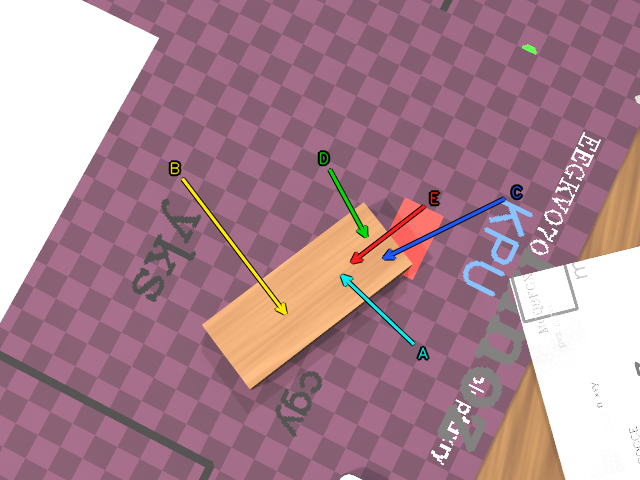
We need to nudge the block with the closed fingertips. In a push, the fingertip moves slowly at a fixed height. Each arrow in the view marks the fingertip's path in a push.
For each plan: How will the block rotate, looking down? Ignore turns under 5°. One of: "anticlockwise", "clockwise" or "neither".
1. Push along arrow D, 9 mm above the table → clockwise
